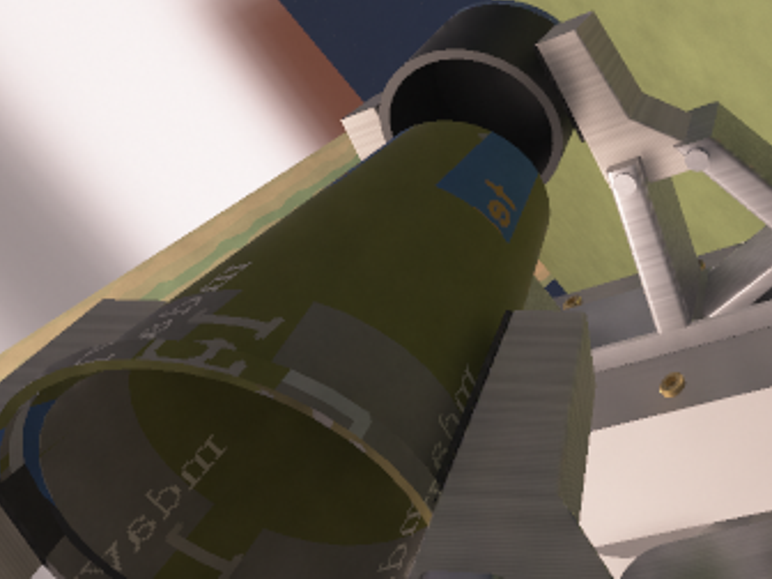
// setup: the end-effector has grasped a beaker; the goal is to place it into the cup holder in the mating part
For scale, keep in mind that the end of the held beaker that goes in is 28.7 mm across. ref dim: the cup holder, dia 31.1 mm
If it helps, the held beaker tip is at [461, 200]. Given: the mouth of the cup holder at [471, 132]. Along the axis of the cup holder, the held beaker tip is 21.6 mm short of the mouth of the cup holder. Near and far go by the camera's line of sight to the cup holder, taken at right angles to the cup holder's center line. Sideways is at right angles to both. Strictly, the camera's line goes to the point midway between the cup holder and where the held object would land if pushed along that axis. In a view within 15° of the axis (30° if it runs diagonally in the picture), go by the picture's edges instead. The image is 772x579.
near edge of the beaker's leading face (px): [502, 137]
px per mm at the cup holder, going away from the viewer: 4.3
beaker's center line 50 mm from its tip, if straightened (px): [251, 548]
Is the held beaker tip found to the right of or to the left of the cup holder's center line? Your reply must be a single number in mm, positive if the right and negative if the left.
5
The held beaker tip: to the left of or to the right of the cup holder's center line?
right
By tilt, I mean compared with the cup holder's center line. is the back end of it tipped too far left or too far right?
left
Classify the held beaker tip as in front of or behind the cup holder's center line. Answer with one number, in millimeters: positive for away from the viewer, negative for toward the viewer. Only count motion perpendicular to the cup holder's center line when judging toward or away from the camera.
-5
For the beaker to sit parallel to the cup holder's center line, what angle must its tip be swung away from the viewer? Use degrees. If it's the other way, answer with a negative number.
-1
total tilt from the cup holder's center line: 3°
